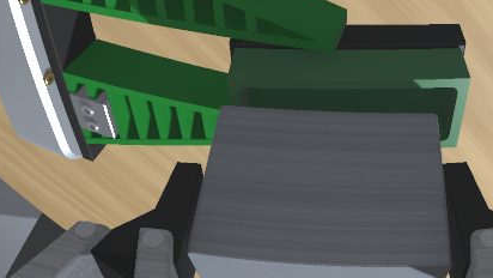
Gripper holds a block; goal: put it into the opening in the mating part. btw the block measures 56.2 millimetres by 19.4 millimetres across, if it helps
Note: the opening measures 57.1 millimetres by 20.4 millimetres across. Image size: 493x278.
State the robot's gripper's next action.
Swing the block's tail end 3 degrees right and 9 degrees towards the camera, pivoting on its leading end. Move the block 5.5 mm right and 2.7 mm towards the camera. Then slide it straight in.

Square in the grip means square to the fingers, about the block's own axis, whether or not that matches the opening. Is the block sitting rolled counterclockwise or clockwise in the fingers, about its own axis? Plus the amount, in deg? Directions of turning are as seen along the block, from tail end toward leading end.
0 degrees

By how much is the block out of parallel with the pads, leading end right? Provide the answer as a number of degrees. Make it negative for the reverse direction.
3
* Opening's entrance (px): (348, 117)
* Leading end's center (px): (328, 132)
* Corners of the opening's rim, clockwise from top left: (238, 87), (458, 86), (448, 140), (245, 141)
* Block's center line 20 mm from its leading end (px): (323, 197)
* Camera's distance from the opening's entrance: 14.6 cm
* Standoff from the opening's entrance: 2.9 mm
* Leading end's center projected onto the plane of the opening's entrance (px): (328, 125)
